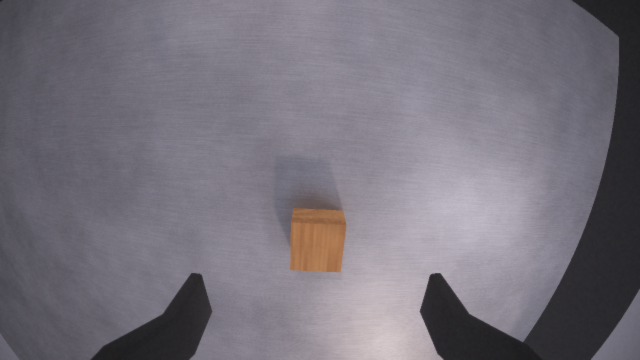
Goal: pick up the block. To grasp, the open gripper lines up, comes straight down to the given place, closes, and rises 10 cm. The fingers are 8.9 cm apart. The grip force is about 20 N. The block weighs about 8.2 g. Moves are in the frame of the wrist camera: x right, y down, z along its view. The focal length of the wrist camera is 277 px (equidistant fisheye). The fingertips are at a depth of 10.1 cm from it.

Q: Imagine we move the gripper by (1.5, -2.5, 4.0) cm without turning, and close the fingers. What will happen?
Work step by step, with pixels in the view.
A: Open fingertips: (260, 221) and (427, 220)
Their height above the table: 1.1 cm
Way in: clear.
The fingers overlap it by 0.6 cm from their tips.
Width at the pads: 2.8 cm
Once gripped, the pads press on it head-on.
Weight: about 8.2 g
Center of mass: (316, 240), 1.0 cm horizontally from the middle of where it's gripped
The pads can hold that.
Answer: It's held firmly, and lifts cleanly.
